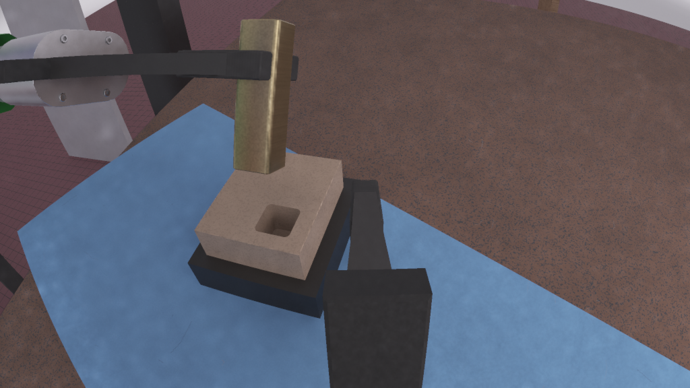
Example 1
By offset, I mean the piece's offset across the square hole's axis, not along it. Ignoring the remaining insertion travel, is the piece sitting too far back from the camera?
Yes.
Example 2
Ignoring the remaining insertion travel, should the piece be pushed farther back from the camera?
No.
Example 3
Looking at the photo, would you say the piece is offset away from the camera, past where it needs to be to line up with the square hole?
Yes
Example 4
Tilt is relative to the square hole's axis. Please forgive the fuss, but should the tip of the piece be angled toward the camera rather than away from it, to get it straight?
No
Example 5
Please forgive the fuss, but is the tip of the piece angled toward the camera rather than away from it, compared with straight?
Yes
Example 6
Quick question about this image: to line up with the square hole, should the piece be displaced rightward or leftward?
It should be displaced rightward.
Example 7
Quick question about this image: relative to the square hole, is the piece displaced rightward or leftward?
It's displaced leftward.
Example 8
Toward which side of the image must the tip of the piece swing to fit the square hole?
Right
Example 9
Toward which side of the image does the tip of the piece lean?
Left
